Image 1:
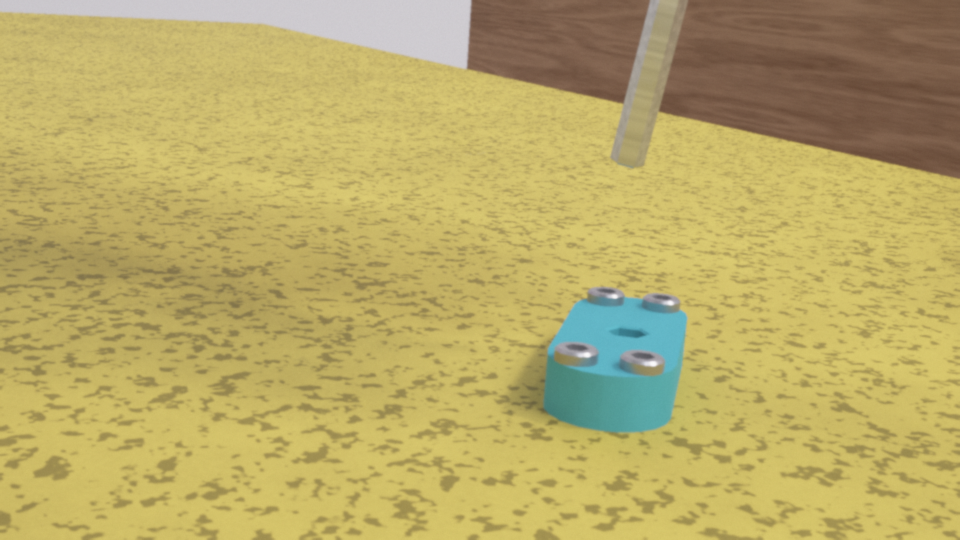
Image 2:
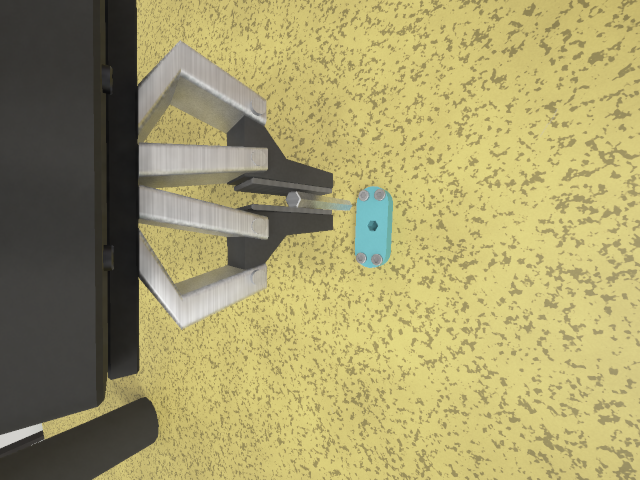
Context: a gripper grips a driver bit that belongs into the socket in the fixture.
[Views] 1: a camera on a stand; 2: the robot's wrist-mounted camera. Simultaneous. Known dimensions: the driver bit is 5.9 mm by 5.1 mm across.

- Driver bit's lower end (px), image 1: (626, 163)
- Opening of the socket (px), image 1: (627, 331)
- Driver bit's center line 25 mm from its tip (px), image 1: (664, 17)
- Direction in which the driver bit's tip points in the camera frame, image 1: [-0.21, 0.92, 0.32]
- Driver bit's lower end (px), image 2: (347, 205)
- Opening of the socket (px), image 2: (372, 225)
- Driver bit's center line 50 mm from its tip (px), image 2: (303, 200)
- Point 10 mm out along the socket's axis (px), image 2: (365, 225)
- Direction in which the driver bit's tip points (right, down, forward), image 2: [0.40, -0.08, 0.91]
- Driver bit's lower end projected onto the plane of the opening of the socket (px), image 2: (367, 210)
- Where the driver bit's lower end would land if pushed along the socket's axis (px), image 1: (611, 315)

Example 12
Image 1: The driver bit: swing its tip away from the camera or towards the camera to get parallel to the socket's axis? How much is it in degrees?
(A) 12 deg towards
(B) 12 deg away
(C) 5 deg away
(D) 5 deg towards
D

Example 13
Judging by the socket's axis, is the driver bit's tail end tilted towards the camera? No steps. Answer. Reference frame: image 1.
Yes

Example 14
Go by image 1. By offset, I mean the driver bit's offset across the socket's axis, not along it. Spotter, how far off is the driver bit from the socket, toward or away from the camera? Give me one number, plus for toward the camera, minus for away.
-10 mm

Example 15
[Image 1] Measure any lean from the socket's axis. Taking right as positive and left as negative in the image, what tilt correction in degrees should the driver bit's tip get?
9°
